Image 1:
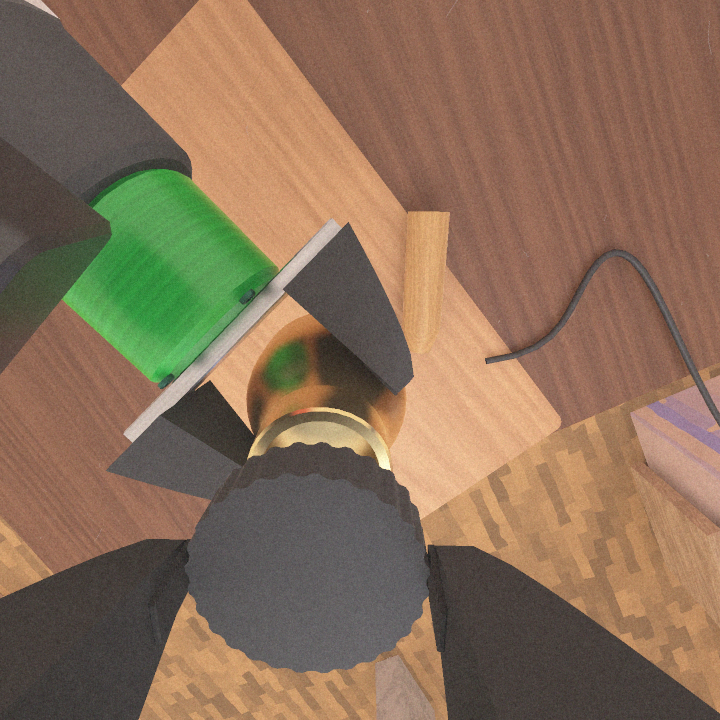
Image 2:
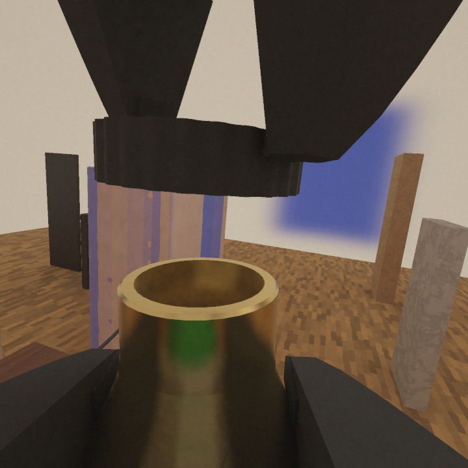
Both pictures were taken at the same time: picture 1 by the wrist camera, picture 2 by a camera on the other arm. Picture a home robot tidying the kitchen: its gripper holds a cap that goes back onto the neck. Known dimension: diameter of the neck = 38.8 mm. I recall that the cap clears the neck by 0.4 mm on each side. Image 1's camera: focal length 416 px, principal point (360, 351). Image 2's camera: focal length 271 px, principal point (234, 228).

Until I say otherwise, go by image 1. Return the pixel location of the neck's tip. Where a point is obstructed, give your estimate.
(319, 476)
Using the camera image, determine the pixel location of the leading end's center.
(314, 538)
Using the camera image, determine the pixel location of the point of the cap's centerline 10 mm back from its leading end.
(307, 576)
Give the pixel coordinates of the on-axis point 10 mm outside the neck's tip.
(317, 500)
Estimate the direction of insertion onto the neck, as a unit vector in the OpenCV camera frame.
[-0.04, -0.27, 0.96]
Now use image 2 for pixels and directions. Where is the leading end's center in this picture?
(201, 184)
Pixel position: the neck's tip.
(201, 278)
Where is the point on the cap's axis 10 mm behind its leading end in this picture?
(204, 140)
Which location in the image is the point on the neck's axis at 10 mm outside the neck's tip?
(201, 239)
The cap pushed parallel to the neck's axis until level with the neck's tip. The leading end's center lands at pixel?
(200, 278)
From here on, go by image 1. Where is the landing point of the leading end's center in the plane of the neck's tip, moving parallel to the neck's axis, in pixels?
(320, 476)
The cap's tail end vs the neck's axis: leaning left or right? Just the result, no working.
left
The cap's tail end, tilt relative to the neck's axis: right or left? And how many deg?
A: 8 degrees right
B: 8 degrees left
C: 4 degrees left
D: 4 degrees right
C
